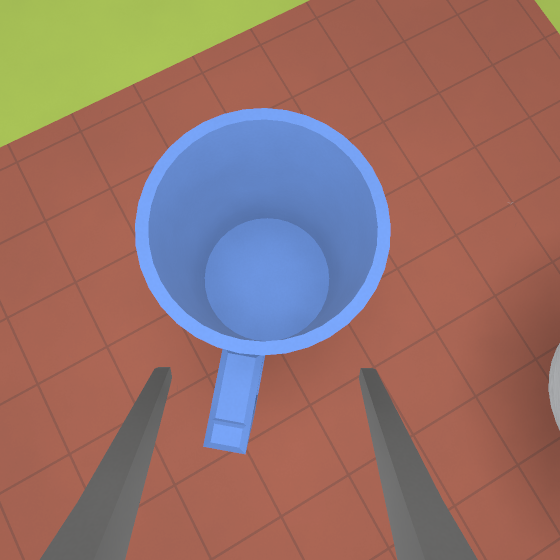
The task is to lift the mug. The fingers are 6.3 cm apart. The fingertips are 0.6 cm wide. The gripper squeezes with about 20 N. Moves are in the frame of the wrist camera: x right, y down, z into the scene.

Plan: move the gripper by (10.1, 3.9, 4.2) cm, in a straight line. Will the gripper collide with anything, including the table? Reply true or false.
true

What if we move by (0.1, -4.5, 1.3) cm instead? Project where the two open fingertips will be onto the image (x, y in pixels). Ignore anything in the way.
(183, 239) and (355, 241)
